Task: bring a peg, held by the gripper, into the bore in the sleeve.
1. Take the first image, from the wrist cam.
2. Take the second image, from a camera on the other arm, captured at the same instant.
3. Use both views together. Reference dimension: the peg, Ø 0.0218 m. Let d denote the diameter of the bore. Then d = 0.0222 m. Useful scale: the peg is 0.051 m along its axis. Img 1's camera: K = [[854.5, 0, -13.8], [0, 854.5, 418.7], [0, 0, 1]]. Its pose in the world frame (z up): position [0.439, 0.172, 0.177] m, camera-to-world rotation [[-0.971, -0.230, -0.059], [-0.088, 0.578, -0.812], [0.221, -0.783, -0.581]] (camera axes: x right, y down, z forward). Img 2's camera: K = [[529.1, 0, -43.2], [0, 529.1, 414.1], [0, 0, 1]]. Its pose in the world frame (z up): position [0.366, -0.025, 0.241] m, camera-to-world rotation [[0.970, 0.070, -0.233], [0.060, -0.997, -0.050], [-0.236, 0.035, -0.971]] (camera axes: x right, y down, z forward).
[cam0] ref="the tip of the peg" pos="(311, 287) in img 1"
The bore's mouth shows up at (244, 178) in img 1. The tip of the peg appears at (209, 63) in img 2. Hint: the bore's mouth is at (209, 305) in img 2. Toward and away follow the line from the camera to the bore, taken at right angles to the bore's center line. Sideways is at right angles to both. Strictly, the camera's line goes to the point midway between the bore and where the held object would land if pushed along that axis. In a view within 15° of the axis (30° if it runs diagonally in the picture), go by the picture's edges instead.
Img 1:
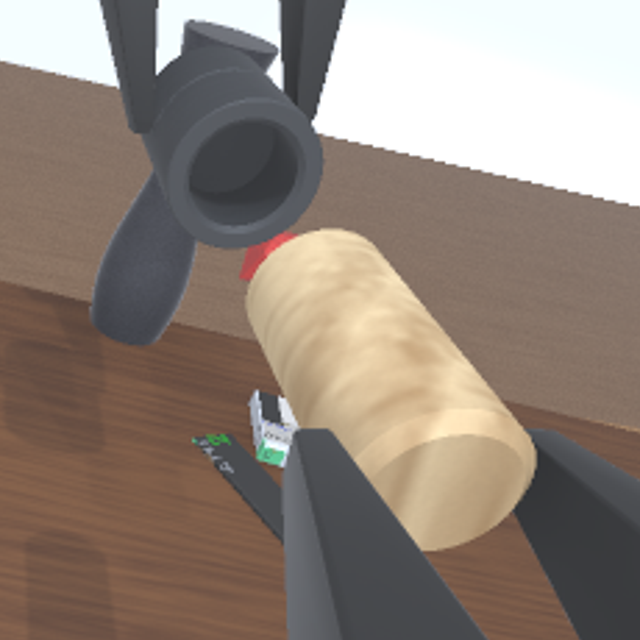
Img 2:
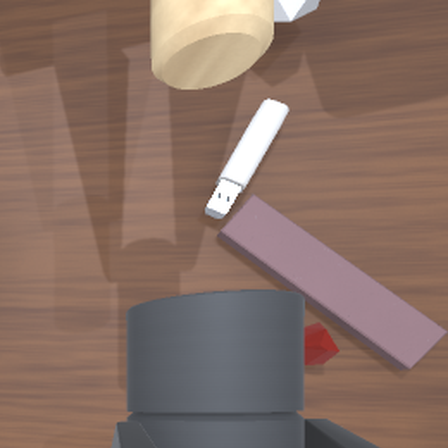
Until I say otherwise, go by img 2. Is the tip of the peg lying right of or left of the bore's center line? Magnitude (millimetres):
0 mm

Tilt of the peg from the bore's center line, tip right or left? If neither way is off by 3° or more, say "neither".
neither
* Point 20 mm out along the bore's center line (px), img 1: (268, 217)
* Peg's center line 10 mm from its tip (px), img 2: (209, 12)
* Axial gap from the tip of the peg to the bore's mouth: 48 mm
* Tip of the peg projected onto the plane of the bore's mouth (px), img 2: (209, 305)
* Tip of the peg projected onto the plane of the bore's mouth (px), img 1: (244, 178)

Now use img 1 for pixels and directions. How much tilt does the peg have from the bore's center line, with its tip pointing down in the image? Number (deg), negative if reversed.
0
